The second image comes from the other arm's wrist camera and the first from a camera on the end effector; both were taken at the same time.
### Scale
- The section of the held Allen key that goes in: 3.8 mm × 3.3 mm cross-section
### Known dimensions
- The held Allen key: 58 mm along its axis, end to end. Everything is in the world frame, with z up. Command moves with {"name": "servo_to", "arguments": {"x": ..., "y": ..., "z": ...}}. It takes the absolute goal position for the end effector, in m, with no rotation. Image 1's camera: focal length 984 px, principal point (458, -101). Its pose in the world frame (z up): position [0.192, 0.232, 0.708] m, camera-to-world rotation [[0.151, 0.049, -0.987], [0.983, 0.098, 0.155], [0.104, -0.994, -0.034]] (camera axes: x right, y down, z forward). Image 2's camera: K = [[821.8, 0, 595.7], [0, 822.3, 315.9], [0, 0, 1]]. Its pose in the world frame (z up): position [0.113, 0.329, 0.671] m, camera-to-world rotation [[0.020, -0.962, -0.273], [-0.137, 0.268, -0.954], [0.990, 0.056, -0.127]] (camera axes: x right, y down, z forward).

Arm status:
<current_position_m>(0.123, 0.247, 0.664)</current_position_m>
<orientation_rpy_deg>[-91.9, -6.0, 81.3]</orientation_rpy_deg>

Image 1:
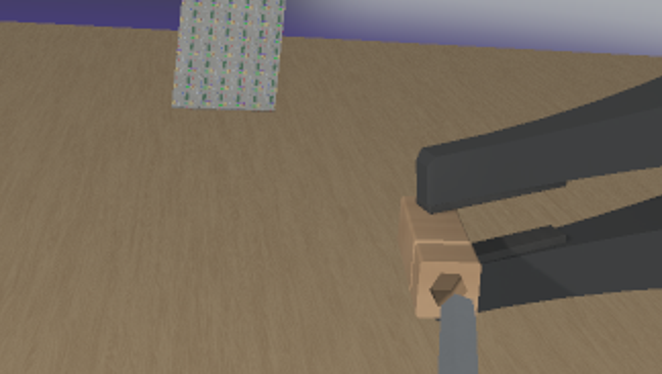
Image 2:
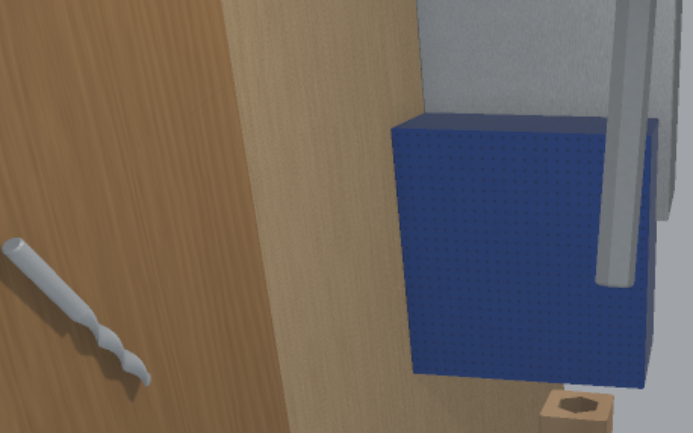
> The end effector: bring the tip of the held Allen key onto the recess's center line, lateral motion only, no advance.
{"name": "servo_to", "arguments": {"x": 0.123, "y": 0.248, "z": 0.661}}

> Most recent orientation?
[-91.9, -6.0, 81.3]
